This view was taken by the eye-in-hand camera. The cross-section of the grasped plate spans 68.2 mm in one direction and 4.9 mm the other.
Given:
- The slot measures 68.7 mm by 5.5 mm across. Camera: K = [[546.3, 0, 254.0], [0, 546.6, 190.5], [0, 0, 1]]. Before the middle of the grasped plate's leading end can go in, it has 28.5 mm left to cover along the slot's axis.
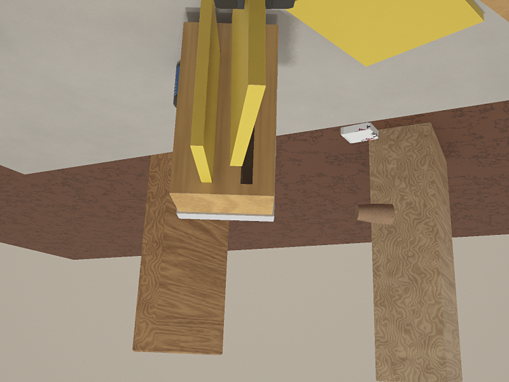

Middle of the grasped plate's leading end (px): (236, 89)
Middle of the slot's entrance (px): (249, 114)
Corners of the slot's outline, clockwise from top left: (246, 50), (257, 51), (252, 184), (240, 184)
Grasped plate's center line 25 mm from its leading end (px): (242, 60)
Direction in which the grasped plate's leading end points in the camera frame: [-0.11, 0.26, 0.96]
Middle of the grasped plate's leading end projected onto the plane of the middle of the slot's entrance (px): (238, 117)
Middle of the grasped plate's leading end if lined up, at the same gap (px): (248, 86)
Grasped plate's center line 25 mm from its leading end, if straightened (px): (234, 57)

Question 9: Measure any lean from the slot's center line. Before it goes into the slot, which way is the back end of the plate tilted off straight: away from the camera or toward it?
The back end is tilted 2° toward the camera.

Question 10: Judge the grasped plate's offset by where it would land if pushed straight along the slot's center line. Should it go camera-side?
No.

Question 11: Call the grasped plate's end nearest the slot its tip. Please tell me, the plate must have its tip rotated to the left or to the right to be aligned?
To the right.

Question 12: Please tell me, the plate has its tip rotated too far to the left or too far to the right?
Too far to the left.

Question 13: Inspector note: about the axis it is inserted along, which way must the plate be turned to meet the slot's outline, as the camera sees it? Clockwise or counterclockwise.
clockwise

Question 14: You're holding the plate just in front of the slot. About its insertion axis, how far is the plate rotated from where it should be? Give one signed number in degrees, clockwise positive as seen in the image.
-2°
